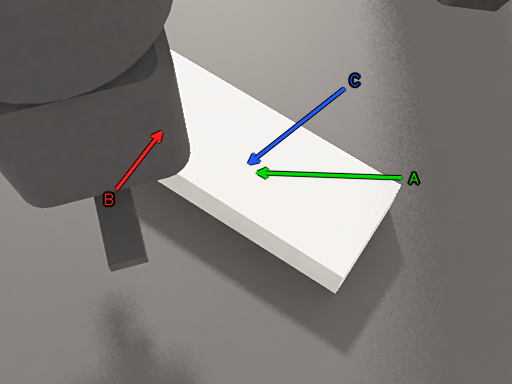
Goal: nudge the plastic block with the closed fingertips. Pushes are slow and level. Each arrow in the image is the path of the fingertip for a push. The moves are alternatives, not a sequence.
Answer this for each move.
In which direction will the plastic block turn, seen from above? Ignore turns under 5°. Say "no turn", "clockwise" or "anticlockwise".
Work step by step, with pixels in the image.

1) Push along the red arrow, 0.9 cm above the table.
Center of mass: (242, 164)
Path: (117, 188) to (160, 132)
Looking along the push, its line passes 4.7 cm left of the center of mass.
Pushing on the left turns it clockwise.
Answer: clockwise

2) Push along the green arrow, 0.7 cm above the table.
Center of mass: (242, 164)
Path: (400, 177) to (258, 172)
The line of the push goes through the center of mass.
The fingertip meets that side 59° from head-on, so it slides along it, and the force ends up left of the center of mass.
That turns it clockwise.
Answer: clockwise
